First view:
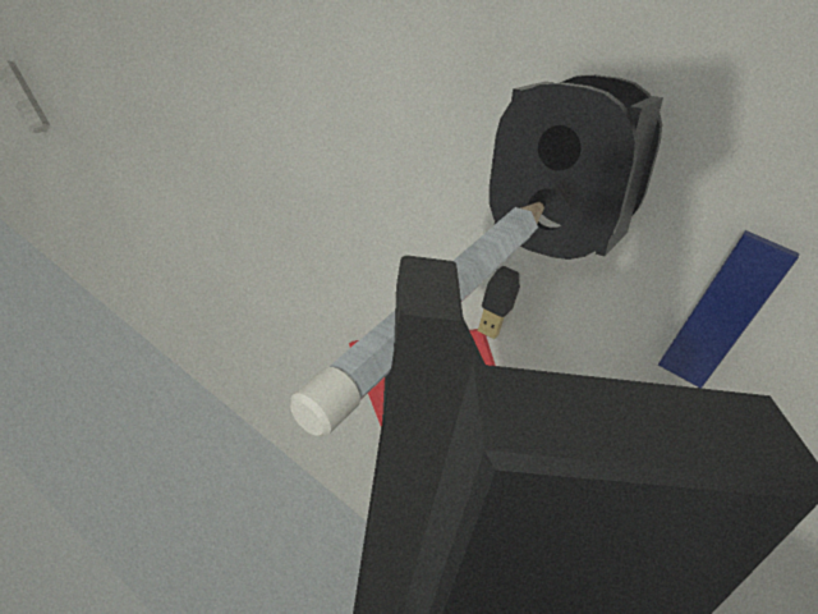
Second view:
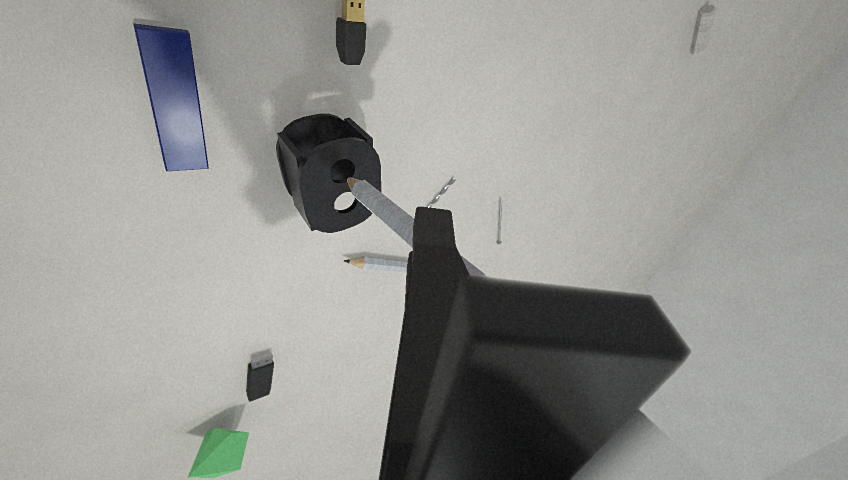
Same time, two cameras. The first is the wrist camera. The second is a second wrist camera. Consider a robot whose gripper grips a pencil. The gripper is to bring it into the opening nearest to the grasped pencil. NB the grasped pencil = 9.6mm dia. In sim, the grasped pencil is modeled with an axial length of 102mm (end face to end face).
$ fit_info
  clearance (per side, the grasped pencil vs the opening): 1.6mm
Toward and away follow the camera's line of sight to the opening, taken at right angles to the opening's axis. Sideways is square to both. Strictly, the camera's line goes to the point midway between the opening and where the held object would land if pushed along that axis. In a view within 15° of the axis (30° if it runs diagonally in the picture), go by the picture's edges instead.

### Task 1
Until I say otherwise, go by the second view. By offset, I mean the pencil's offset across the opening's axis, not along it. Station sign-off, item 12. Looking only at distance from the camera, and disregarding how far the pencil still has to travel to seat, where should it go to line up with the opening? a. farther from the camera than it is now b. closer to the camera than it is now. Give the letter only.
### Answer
b
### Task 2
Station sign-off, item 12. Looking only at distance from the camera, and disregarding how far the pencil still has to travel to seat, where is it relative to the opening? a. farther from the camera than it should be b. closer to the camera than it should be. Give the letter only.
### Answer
a
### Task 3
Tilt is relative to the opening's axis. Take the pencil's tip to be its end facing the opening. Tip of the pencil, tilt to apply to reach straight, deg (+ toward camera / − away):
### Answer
7°
